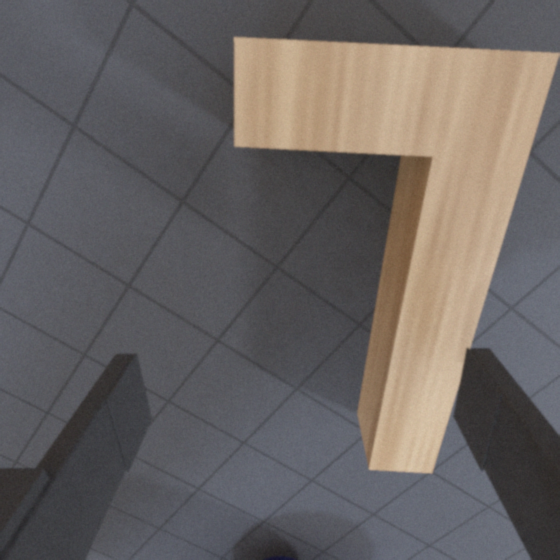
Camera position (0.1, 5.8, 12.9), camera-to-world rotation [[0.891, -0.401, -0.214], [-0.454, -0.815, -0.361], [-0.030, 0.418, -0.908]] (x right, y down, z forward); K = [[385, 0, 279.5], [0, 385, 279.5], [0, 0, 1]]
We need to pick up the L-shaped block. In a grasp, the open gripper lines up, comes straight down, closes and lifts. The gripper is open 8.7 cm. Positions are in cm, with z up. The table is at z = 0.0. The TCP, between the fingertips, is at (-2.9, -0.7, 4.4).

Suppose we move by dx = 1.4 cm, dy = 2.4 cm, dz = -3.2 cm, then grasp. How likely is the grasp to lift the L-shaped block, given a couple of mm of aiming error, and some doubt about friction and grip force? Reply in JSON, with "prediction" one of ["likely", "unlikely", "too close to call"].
{"prediction": "unlikely"}

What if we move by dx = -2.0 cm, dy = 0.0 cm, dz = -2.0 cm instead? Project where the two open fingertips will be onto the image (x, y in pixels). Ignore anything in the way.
(116, 368) and (375, 365)

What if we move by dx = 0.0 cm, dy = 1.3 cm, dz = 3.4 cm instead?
(42, 460) and (514, 459)

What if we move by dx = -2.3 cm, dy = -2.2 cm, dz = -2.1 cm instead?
(148, 414) and (389, 411)

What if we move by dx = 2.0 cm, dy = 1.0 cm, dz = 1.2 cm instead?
(173, 364) and (558, 358)

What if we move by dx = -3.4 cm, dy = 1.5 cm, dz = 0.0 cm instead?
(18, 389) and (322, 386)

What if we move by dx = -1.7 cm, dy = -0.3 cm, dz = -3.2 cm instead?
(142, 351) and (379, 347)
